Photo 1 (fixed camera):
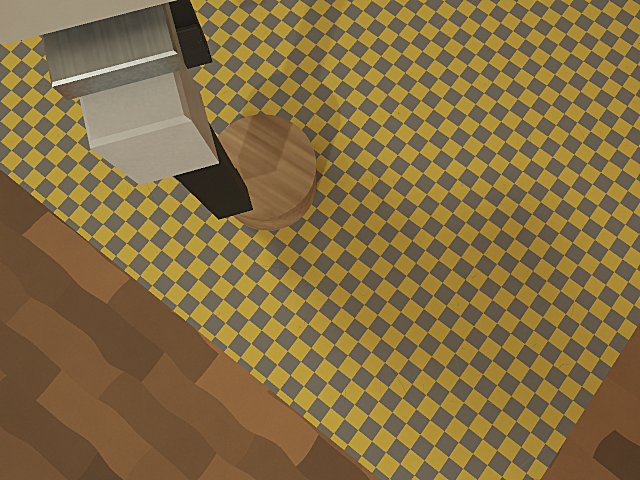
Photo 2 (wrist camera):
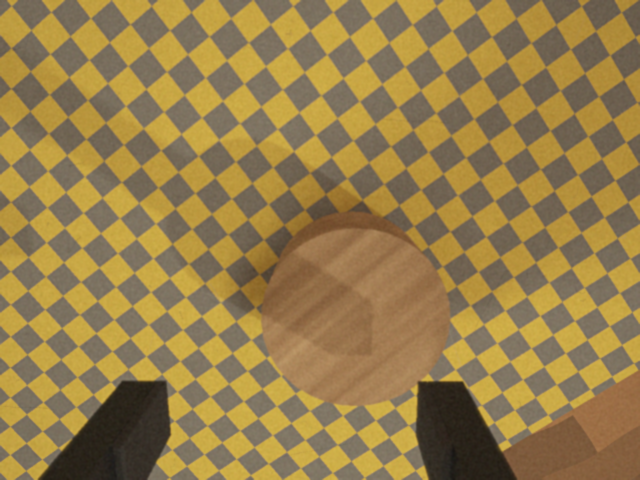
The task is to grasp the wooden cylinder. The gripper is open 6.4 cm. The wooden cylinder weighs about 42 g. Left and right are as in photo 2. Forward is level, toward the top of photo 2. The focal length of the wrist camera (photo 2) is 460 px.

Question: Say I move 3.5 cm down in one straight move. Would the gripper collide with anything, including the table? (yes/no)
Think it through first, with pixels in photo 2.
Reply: Path of the gripper's tip: (292, 407) to (300, 348)
Height above the table: 4.8 cm to 1.4 cm
After 1.9 cm, a finger hits the wooden cylinder at (405, 391).
Answer: yes
